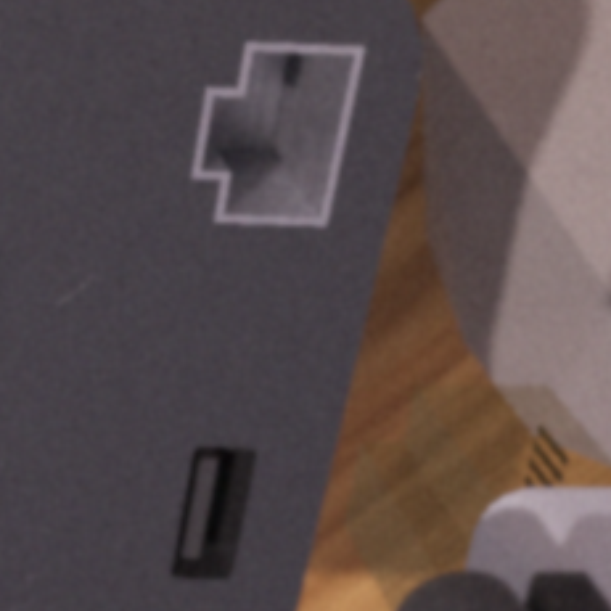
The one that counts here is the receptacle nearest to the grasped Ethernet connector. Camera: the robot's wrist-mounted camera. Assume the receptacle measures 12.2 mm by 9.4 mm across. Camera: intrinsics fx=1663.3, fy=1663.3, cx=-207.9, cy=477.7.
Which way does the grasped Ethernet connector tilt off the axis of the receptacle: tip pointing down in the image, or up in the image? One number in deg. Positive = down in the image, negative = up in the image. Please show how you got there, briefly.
Tip at (456, 481)
10 mm back along its center line: (530, 590)
If it were straight, that would be at (530, 590)
The difference has a component of 0.0 px up in the image
At about 18.27 px/mm, that's 0.0 / 18.27 = 0.0 mm
Its tail end leans asin(0.0 / 10) = 0° that way
Answer: 0

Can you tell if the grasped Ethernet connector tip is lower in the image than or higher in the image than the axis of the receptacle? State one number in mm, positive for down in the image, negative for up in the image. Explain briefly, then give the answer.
Tip at (456, 481), receptacle at (287, 136)
Gap along the axis ≈ 40.6 mm
Pushed straight in, it lands at (265, 197)
Its miss has a component of 61.8 px down in the image
Scale that way ≈ 13.37 px/mm
Offset = 61.8 / 13.37 = 4.6 mm
Answer: 4.6
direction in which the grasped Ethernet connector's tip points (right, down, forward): [0.00, -0.51, 0.86]
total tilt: 0 degrees
